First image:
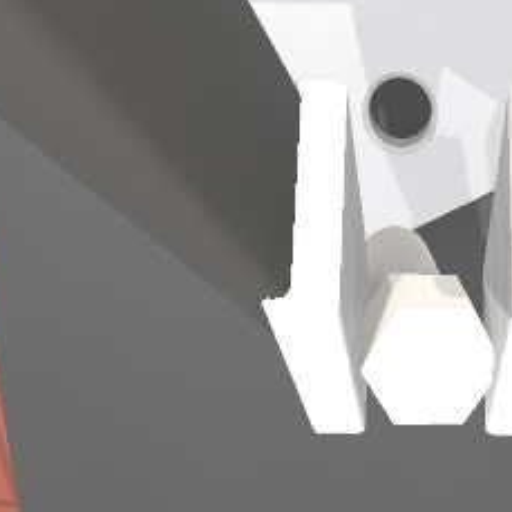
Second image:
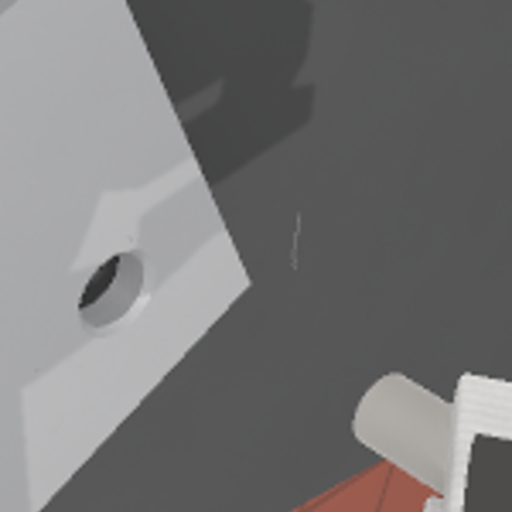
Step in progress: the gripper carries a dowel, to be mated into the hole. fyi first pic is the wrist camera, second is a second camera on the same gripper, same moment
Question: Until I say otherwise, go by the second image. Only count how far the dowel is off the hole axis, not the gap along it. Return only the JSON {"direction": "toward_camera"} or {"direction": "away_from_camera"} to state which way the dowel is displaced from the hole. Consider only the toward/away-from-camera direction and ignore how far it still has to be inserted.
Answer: {"direction": "away_from_camera"}
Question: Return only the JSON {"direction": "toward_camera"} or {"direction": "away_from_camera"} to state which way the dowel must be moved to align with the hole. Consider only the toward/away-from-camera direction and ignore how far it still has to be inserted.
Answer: {"direction": "toward_camera"}
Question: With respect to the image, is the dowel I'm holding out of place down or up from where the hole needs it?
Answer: up
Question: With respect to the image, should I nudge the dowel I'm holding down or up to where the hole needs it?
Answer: down
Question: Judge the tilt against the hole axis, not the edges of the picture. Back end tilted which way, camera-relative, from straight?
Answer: Toward the camera.
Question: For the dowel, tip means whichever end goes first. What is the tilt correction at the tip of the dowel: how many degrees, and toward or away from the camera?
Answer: 11.5° toward the camera
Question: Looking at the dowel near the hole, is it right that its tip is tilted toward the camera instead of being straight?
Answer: No
